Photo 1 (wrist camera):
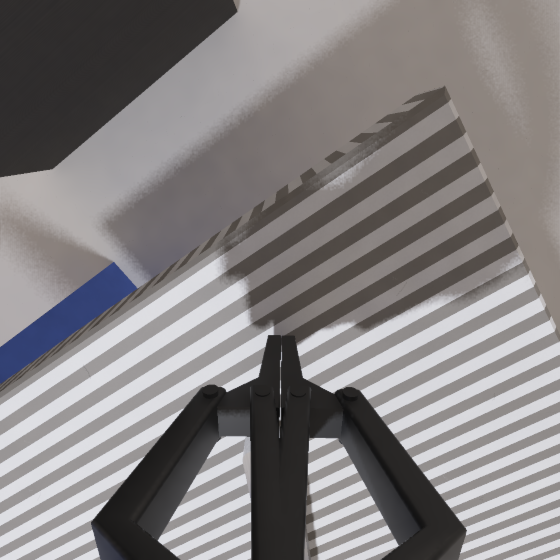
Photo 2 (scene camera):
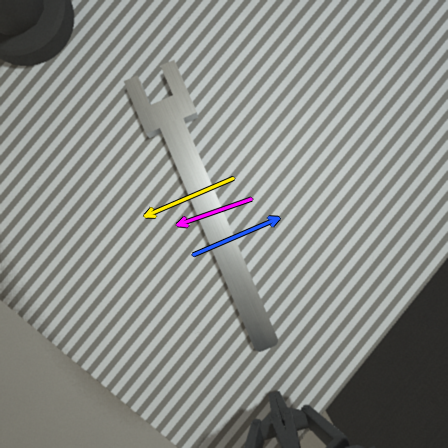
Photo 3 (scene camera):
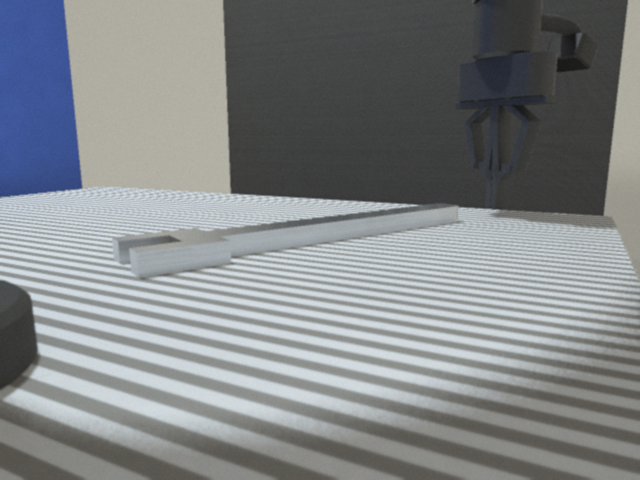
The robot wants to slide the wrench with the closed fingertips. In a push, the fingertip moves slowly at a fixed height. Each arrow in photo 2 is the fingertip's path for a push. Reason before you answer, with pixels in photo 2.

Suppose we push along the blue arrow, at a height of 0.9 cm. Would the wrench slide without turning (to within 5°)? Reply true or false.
Center of mass: [203, 196]
Path: [193, 254] to [278, 218]
Looking along the push, its line passes 4.5 cm right of the center of mass.
Pushing on the right turns it counterclockwise.
Answer: false
